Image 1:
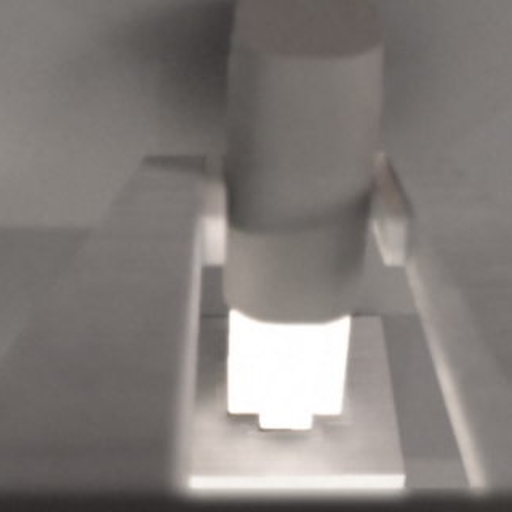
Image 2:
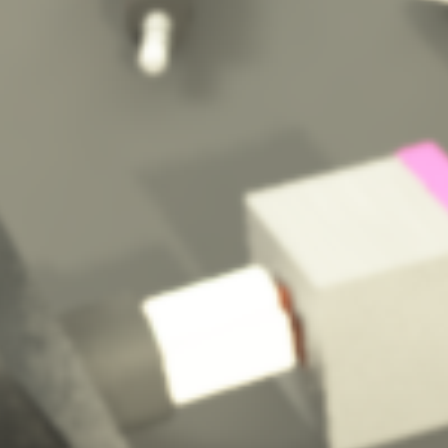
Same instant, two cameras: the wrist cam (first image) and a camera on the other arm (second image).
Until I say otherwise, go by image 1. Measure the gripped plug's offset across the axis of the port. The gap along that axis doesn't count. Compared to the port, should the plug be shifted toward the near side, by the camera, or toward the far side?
Toward the far side, 1.7 mm.
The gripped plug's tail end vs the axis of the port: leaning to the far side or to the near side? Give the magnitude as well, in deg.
4° to the far side
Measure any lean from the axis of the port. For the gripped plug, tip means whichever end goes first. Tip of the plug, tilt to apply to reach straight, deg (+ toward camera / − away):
-4°
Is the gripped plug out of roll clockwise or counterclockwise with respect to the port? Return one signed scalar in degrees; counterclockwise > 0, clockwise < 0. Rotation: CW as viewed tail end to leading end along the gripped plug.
-1
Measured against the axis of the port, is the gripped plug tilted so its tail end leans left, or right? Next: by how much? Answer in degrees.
1° right
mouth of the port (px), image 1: (282, 391)
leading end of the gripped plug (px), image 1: (283, 392)
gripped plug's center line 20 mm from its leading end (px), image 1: (293, 243)
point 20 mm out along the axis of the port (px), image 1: (288, 253)
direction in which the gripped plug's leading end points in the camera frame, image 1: [-0.03, 0.82, 0.57]
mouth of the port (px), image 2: (287, 325)
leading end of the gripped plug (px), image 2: (273, 316)
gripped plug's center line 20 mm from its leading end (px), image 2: (114, 366)
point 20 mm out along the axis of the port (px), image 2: (129, 368)
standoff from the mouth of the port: 1.7 mm
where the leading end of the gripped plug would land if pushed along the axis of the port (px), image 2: (286, 312)
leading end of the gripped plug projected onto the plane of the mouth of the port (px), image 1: (282, 403)
